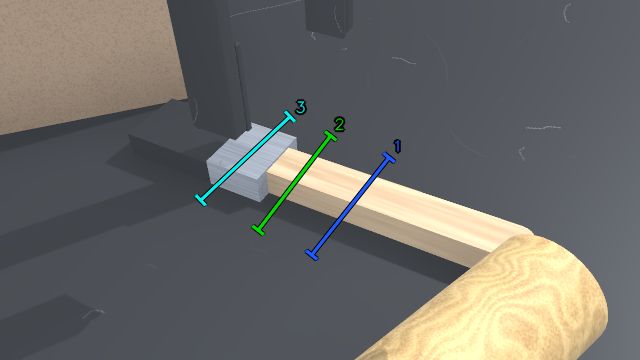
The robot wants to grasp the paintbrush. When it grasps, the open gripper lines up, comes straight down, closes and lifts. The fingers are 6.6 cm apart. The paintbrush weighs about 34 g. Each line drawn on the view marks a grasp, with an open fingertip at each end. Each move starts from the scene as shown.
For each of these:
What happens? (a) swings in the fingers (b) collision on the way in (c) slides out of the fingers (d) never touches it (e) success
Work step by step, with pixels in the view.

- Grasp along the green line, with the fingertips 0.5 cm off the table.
Open fingertips: (258, 230) and (330, 135)
Way in: clear.
The fingers overlap it by 0.8 cm from their tips.
Width at the pads: 1.8 cm
Once gripped, the pads press on it head-on.
Weight: about 34 g
Center of mass: (293, 174), 0.1 cm horizontally from the middle of where it's gripped
The pads can hold that.
Answer: e

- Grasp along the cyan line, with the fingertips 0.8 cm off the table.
Open fingertips: (200, 200) and (290, 116)
Way in: clear.
The fingers overlap it by 0.5 cm from their tips.
Width at the pads: 3.1 cm
Once gripped, the pads press on it head-on.
Weight: about 34 g
Center of mass: (293, 174), 2.4 cm horizontally from the middle of where it's gripped
The pads can hold that.
Answer: e
